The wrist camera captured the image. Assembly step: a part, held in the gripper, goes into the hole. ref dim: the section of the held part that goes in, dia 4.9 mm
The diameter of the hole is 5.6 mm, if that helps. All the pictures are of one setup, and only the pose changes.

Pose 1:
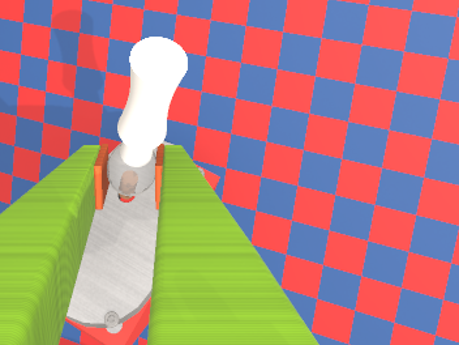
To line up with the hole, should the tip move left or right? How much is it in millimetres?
0.0 mm

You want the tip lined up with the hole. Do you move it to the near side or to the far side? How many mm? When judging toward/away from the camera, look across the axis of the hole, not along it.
4.1 mm to the far side
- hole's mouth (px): [126, 194]
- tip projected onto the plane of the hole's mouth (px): [129, 205]

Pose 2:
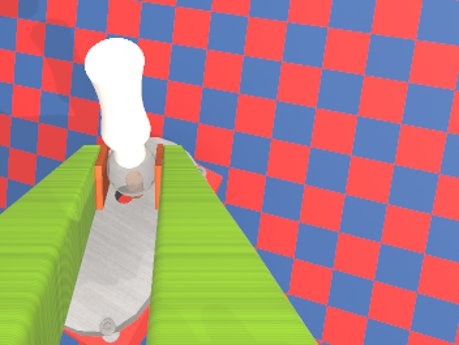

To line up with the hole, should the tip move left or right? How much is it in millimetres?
3.7 mm left
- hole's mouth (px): [124, 194]
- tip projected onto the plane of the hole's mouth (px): [136, 194]

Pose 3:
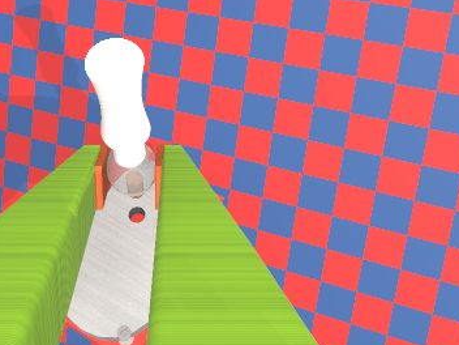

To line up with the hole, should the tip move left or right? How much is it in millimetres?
1.0 mm left

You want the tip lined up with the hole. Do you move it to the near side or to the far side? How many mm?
3.2 mm to the far side
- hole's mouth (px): [136, 214]
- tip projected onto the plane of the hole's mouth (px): [141, 222]

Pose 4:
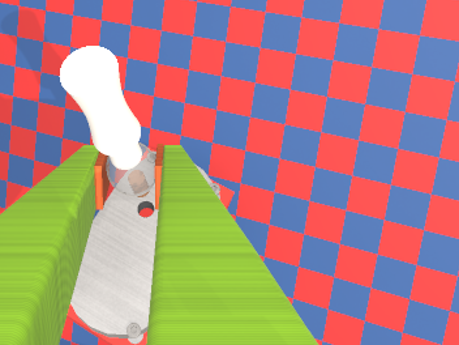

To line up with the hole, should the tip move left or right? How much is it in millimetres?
0.4 mm right

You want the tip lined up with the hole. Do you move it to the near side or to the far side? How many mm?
2.1 mm to the far side
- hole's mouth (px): [145, 209]
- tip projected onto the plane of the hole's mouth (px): [145, 215]

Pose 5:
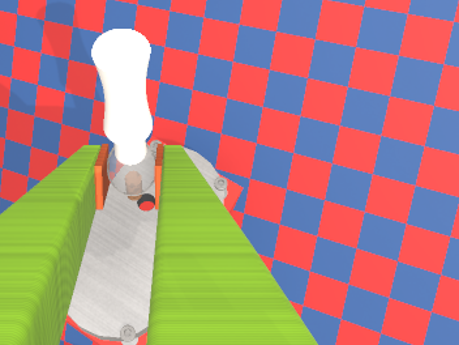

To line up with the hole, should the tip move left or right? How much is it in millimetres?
3.2 mm right

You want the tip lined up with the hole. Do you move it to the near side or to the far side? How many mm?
1.0 mm to the near side
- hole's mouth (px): [146, 202]
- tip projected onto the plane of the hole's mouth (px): [135, 201]

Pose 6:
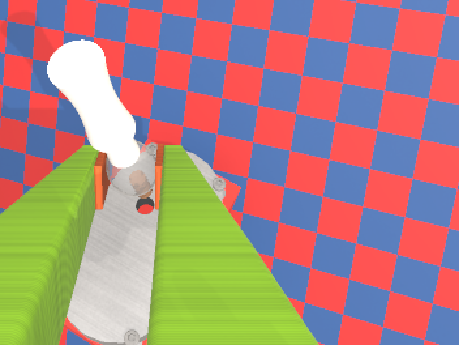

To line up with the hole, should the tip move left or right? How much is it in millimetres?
0.4 mm left

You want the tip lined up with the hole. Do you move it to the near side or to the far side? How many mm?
2.2 mm to the near side
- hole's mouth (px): [145, 205]
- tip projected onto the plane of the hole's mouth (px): [145, 198]

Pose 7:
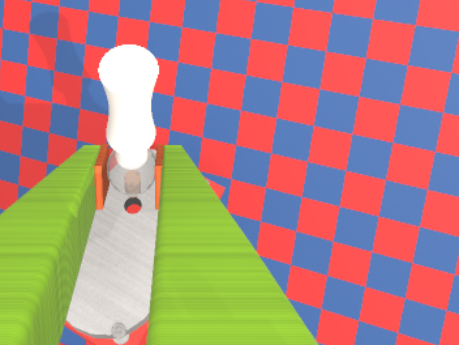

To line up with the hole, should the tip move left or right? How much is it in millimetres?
0.9 mm left

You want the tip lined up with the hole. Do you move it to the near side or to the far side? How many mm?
1.2 mm to the far side
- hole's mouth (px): [132, 205]
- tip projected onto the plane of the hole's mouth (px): [136, 208]
